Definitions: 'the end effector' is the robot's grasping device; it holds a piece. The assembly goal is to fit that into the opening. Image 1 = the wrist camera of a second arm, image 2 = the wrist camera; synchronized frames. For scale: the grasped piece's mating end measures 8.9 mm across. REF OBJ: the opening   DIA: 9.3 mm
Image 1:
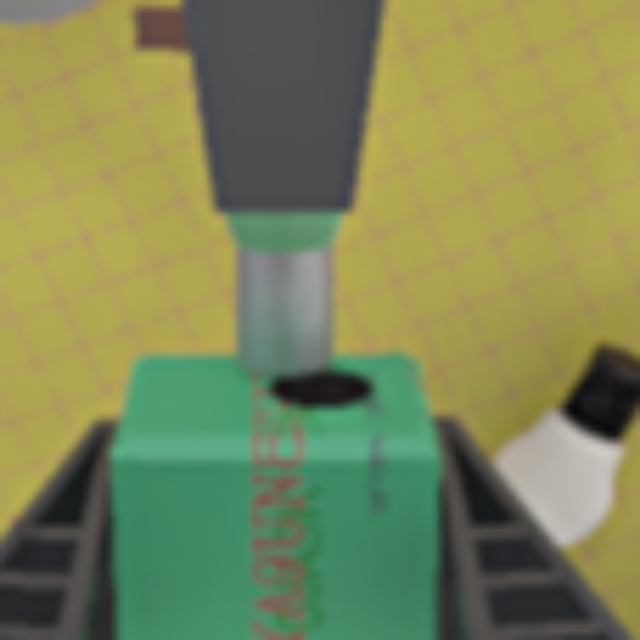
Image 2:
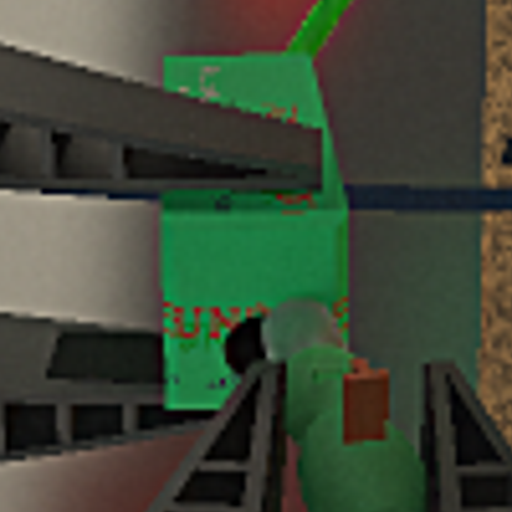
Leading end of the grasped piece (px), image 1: (284, 362)
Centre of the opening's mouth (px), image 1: (321, 388)
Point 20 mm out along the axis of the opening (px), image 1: (322, 184)
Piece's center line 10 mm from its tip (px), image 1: (283, 260)
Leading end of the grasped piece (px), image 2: (297, 329)
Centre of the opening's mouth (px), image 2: (264, 349)
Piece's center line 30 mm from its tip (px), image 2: (356, 469)
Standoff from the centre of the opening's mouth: 1 mm
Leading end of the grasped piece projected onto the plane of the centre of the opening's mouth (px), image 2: (296, 324)
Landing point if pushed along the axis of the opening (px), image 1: (284, 372)
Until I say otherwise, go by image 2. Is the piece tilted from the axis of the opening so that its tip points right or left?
Left
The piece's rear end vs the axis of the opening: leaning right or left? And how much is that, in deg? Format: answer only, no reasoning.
Right, 7 deg
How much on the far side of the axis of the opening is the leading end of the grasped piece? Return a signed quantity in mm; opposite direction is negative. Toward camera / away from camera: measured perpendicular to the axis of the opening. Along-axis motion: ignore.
-3
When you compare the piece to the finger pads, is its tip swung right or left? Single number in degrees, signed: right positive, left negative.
-14
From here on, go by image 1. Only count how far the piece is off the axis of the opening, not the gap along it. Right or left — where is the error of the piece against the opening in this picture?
Left
